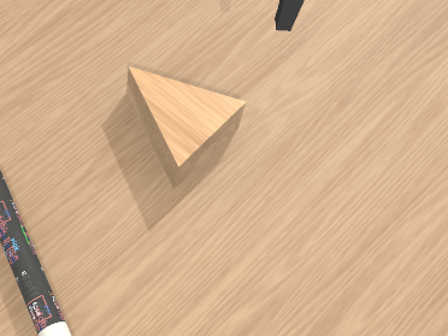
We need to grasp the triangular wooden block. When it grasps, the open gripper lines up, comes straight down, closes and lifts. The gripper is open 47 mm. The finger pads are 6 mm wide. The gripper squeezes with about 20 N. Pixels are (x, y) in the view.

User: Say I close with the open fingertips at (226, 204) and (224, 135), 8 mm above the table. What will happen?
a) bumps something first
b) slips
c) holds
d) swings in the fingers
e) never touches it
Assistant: a
